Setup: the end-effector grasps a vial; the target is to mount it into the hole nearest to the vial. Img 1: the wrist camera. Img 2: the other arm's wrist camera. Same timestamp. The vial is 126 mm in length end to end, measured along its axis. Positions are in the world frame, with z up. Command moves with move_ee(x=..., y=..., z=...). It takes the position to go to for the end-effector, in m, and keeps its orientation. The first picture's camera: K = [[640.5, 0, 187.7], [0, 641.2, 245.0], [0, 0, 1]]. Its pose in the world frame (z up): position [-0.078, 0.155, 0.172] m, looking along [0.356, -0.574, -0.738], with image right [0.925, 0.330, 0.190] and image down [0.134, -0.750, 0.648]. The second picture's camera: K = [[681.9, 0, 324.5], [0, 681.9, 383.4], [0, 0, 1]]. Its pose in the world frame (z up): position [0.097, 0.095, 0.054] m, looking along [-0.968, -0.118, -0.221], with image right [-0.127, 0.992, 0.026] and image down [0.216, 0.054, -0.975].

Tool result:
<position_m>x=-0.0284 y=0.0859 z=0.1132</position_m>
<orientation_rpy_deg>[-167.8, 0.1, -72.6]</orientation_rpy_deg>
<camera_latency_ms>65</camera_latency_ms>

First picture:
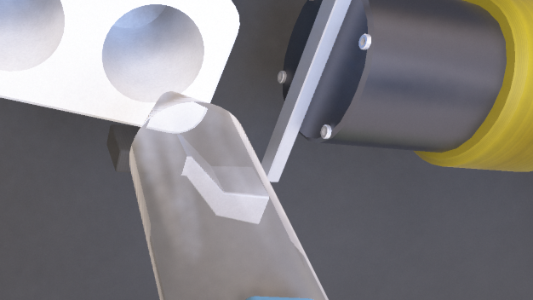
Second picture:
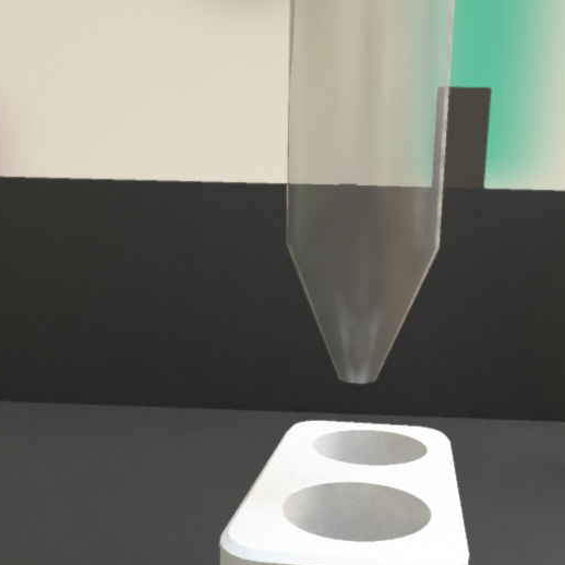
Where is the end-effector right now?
x=-0.0284 y=0.0859 z=0.1132
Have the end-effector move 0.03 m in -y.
move_ee(x=-0.0284, y=0.0559, z=0.1132)
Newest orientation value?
[-167.8, 0.1, -72.6]
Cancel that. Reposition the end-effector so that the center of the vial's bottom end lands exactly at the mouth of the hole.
move_ee(x=-0.0289, y=0.0867, z=0.0867)
